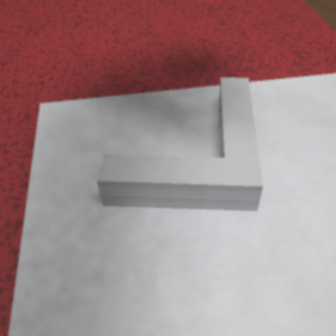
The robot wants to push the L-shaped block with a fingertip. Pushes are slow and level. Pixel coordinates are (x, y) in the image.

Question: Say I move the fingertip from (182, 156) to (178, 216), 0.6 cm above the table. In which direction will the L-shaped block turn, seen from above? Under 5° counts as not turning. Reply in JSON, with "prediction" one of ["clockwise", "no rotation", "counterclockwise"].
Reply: {"prediction": "counterclockwise"}
